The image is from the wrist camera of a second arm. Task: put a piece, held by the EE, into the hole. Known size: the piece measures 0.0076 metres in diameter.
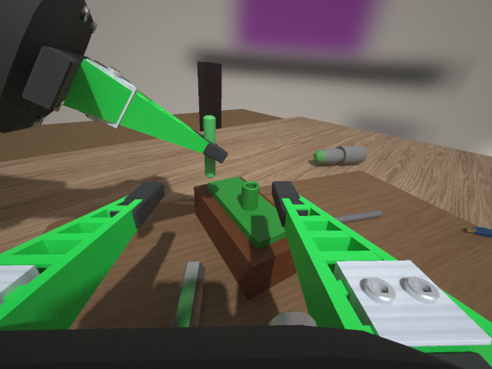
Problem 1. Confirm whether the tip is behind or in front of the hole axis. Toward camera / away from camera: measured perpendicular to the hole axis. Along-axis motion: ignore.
Behind

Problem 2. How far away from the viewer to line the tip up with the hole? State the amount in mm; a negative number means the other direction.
-5
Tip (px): (210, 176)
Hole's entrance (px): (251, 184)
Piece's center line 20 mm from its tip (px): (209, 149)
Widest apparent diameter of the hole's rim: 11 px
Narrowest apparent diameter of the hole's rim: 5 px
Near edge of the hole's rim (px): (251, 187)
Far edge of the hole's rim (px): (250, 182)
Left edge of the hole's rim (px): (245, 184)
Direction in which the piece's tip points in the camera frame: [-0.07, 0.88, 0.46]
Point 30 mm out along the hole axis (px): (254, 144)
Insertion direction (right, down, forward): [-0.07, 0.87, 0.48]
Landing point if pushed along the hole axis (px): (210, 180)
